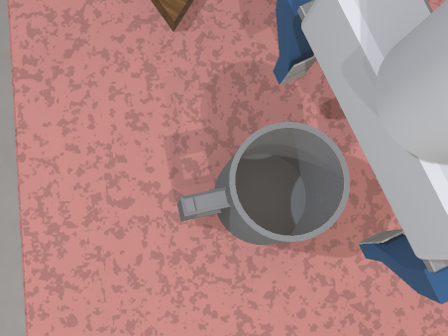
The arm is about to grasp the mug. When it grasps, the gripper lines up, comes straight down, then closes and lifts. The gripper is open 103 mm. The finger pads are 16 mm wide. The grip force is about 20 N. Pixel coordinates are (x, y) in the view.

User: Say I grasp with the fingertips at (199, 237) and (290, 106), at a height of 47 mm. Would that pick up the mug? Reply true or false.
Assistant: true
